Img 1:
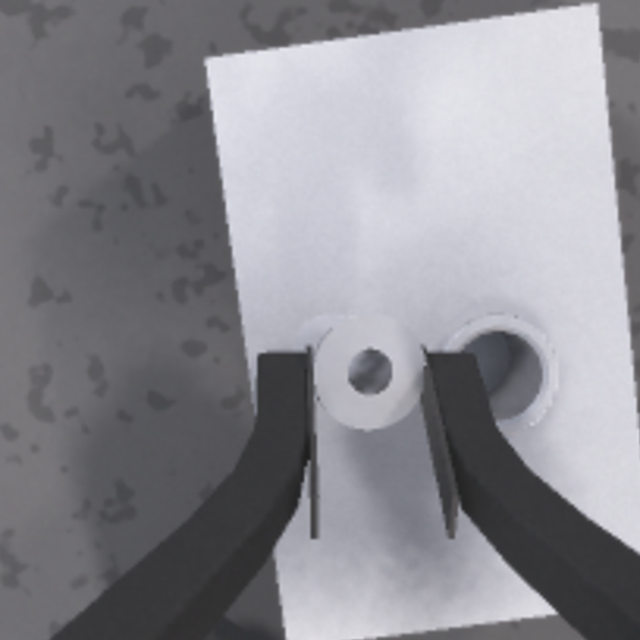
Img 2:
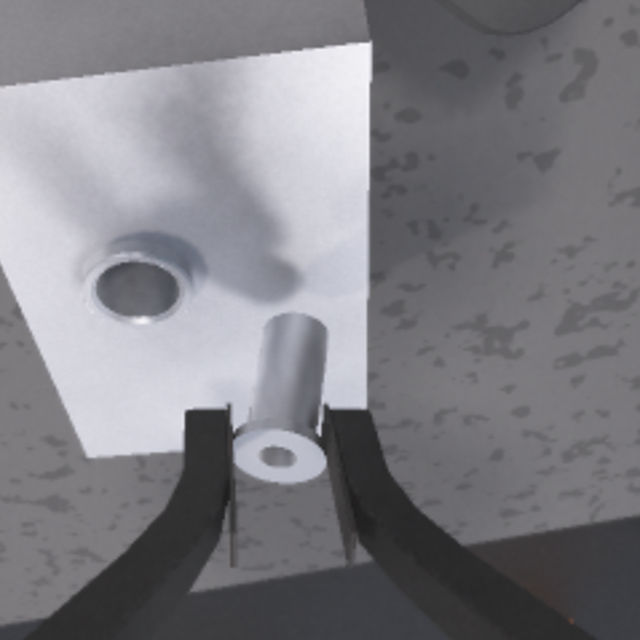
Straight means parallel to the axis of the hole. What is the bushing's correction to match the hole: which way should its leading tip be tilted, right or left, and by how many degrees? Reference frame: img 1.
Right, 10 degrees
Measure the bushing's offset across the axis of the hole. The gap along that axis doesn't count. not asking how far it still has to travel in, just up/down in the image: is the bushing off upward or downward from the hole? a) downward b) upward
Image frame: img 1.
b
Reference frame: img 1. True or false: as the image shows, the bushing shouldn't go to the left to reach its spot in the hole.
True
